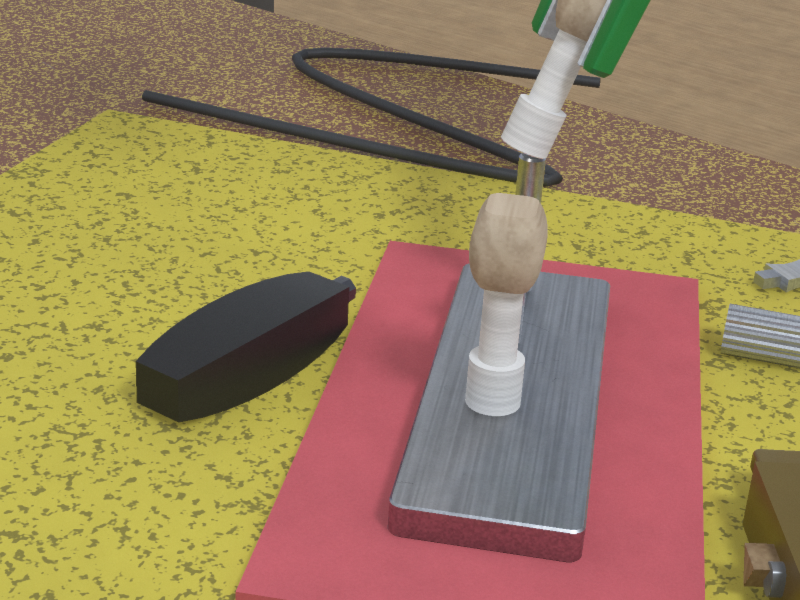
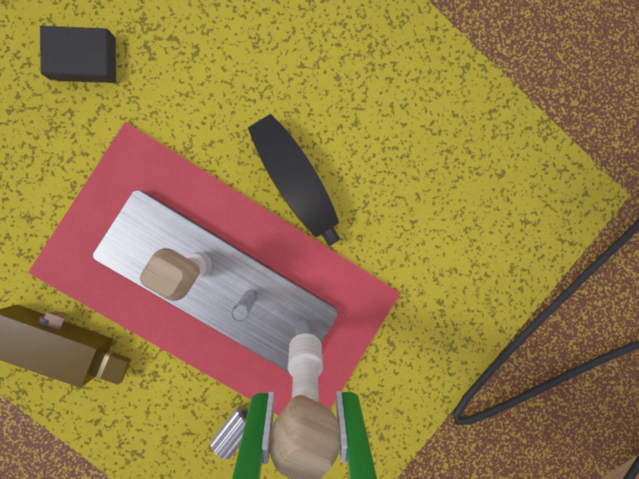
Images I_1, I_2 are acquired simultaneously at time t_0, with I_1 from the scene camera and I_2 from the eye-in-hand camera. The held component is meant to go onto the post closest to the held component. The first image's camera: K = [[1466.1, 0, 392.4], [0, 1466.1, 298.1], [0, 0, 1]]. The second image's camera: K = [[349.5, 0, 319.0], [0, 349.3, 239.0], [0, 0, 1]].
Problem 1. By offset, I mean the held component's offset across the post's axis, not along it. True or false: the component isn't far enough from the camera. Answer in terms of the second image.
True
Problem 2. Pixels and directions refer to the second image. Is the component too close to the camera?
Yes.
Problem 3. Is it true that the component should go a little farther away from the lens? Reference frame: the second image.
Yes
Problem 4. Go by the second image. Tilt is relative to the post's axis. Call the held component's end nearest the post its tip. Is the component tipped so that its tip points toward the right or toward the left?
Its tip points toward the right.
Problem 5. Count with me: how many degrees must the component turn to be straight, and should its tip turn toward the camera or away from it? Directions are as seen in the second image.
20 degrees, away from the camera.
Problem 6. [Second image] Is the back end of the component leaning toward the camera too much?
No
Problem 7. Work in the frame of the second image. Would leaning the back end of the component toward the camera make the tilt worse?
No
